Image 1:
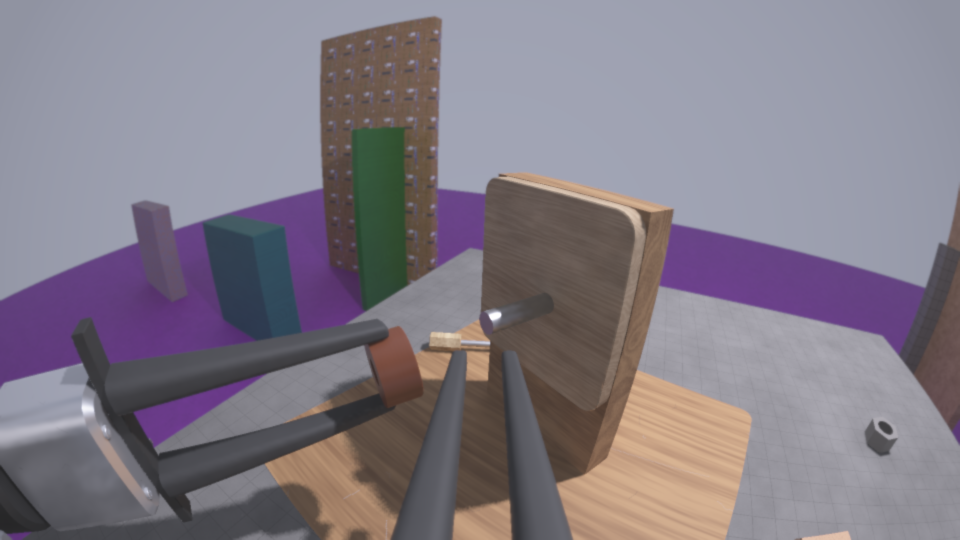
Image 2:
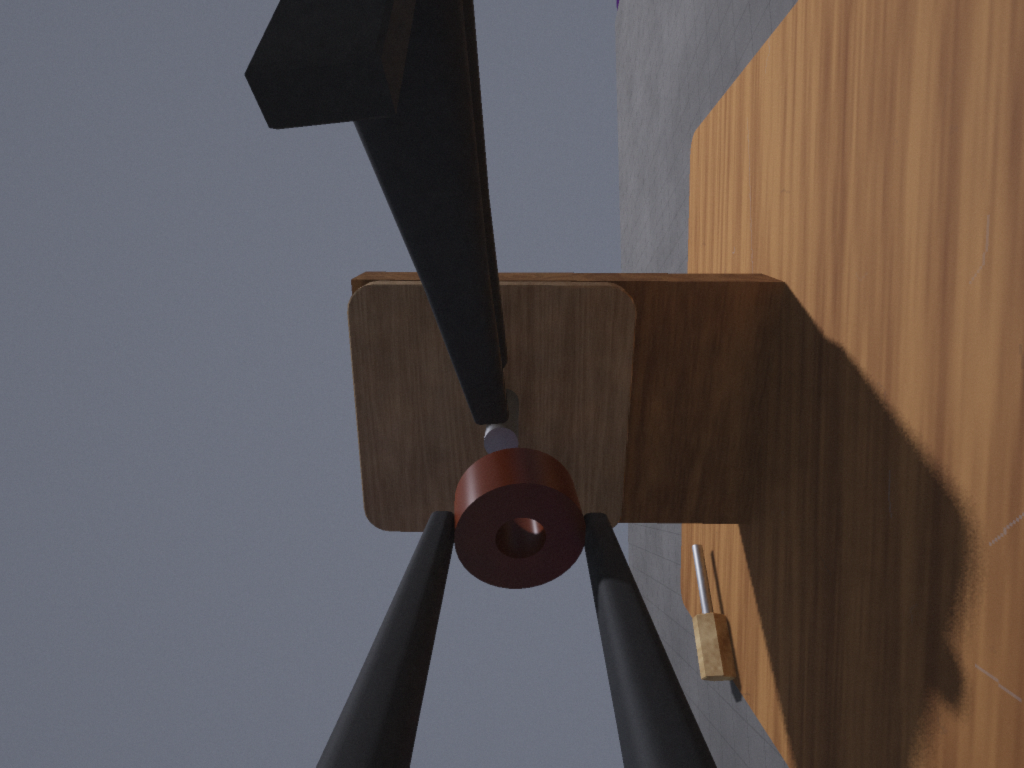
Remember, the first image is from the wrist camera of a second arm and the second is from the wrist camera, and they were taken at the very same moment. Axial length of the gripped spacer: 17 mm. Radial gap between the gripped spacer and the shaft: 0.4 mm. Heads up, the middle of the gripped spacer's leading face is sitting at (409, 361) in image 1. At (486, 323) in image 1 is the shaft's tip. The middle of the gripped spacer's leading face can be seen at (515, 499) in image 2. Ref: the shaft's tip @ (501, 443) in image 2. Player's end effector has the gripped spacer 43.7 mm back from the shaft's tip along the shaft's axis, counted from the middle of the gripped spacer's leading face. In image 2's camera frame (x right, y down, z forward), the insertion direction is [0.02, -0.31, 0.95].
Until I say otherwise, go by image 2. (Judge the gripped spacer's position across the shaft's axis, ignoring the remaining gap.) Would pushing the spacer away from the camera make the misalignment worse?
No

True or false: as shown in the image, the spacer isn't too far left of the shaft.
True

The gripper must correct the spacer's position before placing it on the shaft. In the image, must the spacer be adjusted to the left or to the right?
To the left

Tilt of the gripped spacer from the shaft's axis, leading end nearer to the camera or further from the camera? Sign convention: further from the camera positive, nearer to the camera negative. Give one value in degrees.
-6.6

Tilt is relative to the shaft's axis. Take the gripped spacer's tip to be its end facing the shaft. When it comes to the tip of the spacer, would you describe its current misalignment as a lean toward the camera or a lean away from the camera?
Toward
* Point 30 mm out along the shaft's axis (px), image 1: (433, 340)
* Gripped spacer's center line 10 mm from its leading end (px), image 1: (388, 367)
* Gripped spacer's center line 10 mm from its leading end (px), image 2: (518, 521)
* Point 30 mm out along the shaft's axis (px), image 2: (497, 484)
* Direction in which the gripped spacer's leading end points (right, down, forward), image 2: [-0.08, -0.42, 0.90]
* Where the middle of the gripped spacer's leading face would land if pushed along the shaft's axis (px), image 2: (516, 436)
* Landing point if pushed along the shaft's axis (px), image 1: (488, 334)
